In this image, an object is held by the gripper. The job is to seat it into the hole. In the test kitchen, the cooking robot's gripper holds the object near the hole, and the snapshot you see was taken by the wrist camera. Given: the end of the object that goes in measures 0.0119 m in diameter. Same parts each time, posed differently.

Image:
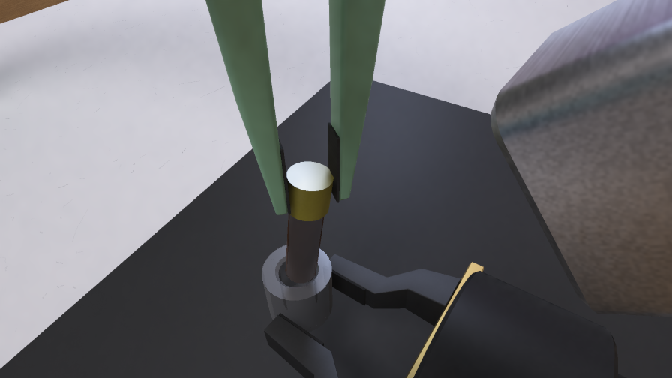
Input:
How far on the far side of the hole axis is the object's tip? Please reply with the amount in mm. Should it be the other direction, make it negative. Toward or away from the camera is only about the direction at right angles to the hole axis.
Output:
-4.7

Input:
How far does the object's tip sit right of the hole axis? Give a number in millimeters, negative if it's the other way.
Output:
1.4
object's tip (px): (300, 271)
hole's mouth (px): (297, 269)
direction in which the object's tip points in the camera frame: [-0.12, 0.75, 0.65]

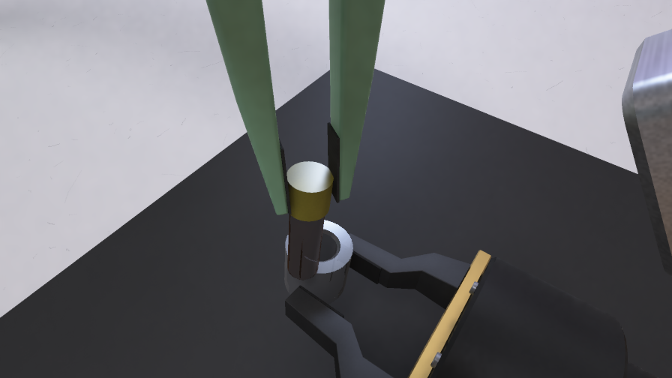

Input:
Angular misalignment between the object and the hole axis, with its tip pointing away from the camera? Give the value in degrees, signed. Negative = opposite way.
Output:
0

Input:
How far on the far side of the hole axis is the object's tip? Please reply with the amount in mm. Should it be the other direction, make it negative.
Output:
-12.5

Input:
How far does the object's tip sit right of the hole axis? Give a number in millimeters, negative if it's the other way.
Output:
-5.7
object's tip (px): (302, 268)
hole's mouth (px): (319, 244)
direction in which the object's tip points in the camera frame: [-0.11, 0.73, 0.68]

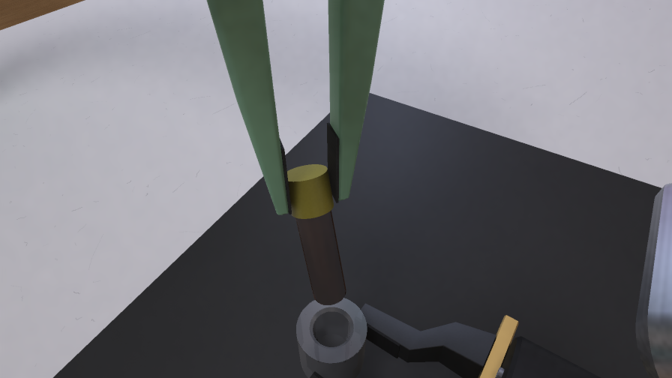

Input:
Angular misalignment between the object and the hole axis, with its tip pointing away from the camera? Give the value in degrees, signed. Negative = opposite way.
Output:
-20

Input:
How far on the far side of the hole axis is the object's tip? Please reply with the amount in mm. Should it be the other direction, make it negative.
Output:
1.0

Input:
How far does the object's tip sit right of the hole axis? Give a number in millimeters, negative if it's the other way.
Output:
-0.3
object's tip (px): (330, 295)
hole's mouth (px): (331, 327)
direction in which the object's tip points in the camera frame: [0.16, 0.91, 0.38]

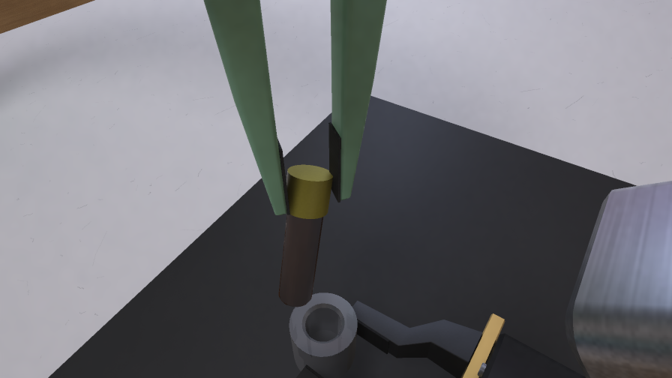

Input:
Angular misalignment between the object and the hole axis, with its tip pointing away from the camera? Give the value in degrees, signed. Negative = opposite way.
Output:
-19

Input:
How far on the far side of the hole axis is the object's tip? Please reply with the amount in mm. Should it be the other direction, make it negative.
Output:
-2.8

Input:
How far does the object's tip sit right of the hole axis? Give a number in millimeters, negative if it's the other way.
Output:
-9.9
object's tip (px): (295, 296)
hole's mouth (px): (323, 322)
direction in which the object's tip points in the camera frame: [-0.14, 0.92, 0.37]

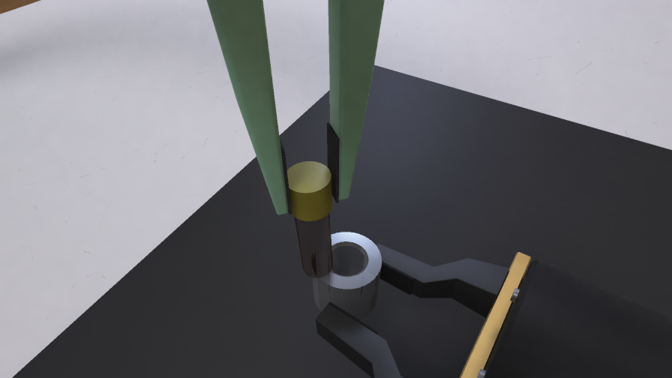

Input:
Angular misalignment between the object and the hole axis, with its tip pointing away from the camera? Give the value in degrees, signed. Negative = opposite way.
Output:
2

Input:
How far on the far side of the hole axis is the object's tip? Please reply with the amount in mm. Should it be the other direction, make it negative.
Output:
-3.8

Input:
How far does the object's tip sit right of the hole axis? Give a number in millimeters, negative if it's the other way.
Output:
-11.5
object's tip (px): (317, 266)
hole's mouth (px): (346, 258)
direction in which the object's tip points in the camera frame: [0.03, 0.72, 0.70]

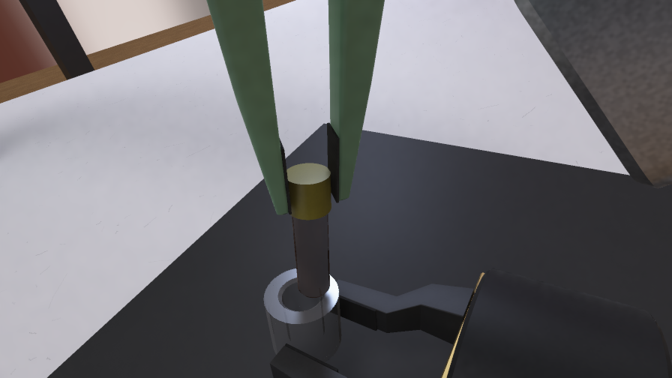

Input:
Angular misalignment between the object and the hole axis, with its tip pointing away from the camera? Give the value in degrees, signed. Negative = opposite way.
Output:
0

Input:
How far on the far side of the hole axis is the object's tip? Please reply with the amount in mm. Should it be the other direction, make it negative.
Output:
-0.8

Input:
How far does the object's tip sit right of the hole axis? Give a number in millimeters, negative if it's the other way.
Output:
5.0
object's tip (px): (314, 287)
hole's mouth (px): (301, 293)
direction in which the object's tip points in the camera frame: [0.01, 0.87, 0.50]

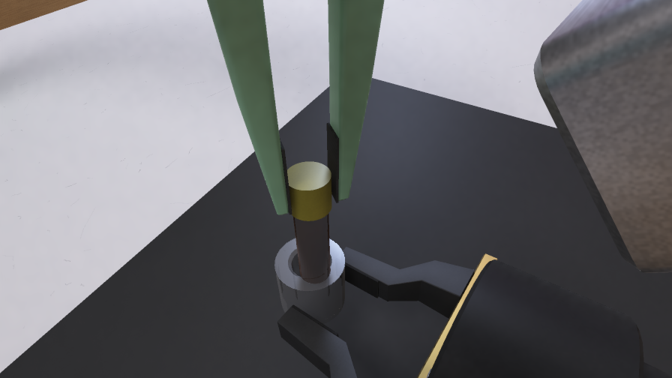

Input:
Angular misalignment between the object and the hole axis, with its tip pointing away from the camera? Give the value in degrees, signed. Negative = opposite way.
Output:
0

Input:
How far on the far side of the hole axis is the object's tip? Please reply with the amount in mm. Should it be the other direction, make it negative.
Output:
-6.3

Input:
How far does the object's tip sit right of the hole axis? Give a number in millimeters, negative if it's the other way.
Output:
1.7
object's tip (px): (315, 272)
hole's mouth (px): (309, 261)
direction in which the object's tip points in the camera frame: [0.01, 0.76, 0.65]

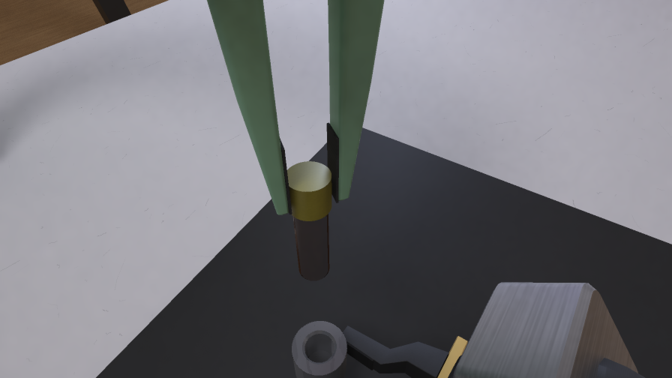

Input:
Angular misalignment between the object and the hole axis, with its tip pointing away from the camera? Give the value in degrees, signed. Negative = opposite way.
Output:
0

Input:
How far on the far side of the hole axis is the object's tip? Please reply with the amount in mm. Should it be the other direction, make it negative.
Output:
0.0

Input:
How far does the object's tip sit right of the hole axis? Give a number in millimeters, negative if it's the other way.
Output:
0.0
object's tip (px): (314, 269)
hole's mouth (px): (319, 346)
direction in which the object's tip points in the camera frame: [0.00, 0.74, 0.67]
